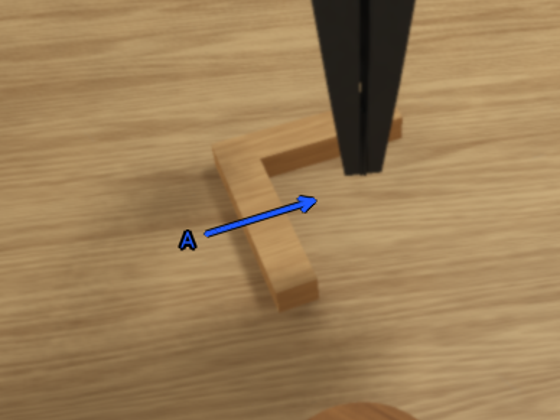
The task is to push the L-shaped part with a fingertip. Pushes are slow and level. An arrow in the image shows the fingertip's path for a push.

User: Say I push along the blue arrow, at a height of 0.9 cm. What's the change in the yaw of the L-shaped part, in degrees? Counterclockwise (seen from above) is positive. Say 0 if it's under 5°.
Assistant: 22
